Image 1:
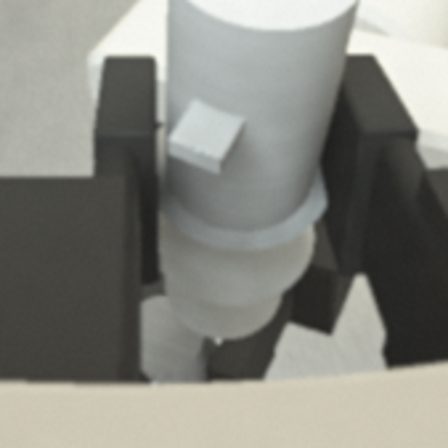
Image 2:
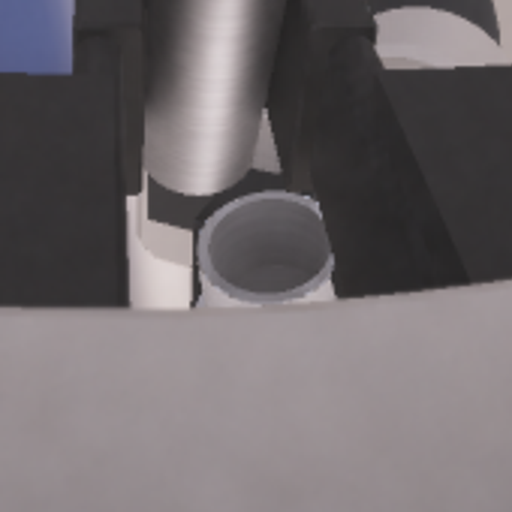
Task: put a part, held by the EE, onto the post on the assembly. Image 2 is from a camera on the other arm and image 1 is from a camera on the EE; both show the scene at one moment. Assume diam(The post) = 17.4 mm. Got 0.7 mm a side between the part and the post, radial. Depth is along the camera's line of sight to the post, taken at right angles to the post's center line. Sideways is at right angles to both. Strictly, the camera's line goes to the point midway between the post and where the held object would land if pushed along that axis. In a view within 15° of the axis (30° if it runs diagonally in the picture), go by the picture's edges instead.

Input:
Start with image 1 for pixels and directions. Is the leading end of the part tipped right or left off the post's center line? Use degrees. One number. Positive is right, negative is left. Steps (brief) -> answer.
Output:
Leading end at x=223, y=286
50 mm back along its center line: x=245, y=126
If it were straight, that would be at x=164, y=160
The difference has a component of 87.7 px right
At about 7.14 px/mm, that's 87.7 / 7.14 = 12.3 mm
Its rear end leans asin(12.3 / 50) = 14° that way, so its leading end points left
Final answer: -14
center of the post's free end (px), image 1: x=163, y=333
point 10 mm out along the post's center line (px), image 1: x=151, y=319
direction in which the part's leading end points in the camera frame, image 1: [-0.07, 0.72, 0.69]
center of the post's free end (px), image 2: x=195, y=145
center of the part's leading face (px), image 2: x=269, y=244
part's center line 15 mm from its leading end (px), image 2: x=273, y=298
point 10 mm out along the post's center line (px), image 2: x=191, y=181
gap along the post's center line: 11.6 mm
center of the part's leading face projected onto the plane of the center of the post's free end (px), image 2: x=281, y=205
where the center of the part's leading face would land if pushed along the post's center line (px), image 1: x=232, y=305

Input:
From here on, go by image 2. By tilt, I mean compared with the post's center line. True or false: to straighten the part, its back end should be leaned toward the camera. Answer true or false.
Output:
false
